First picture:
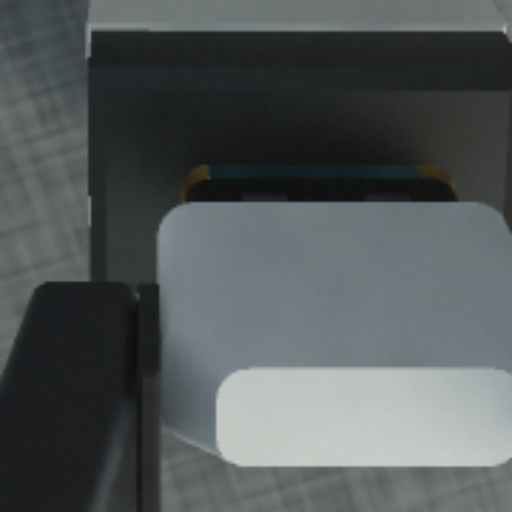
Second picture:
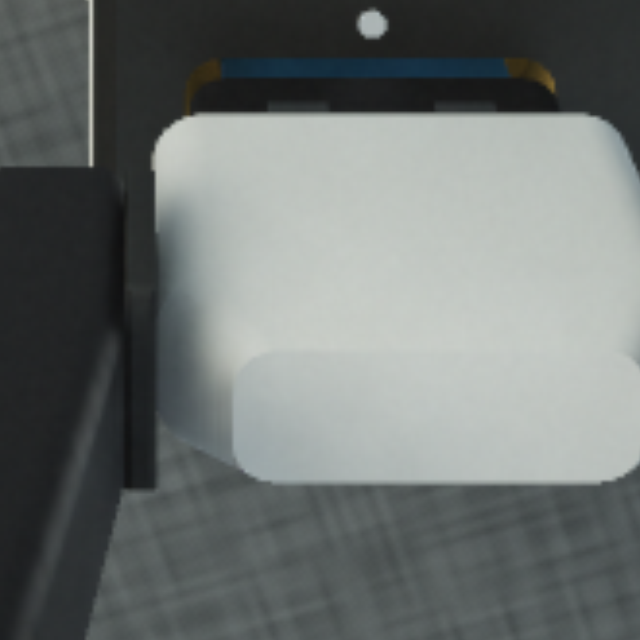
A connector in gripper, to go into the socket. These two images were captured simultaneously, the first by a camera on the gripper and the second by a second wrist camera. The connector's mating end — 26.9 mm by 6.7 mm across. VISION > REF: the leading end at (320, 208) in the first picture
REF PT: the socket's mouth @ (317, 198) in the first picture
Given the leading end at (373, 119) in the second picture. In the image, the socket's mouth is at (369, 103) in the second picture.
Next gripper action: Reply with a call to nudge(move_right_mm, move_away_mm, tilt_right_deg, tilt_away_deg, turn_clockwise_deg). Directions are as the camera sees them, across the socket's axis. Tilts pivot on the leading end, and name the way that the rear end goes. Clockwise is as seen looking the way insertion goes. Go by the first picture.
nudge(0.0, 0.0, 0, 0, 0)
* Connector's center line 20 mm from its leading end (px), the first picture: (341, 298)
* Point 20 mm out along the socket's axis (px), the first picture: (337, 285)
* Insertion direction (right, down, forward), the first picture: [0.00, -0.27, 0.96]
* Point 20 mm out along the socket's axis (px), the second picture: (398, 229)
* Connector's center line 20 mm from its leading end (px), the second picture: (401, 247)
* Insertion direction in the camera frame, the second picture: [0.00, -0.28, 0.96]
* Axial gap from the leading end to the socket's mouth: 3 mm
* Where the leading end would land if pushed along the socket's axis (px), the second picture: (369, 104)
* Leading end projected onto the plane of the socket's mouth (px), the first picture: (317, 198)

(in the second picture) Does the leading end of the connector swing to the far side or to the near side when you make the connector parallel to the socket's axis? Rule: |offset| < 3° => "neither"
neither
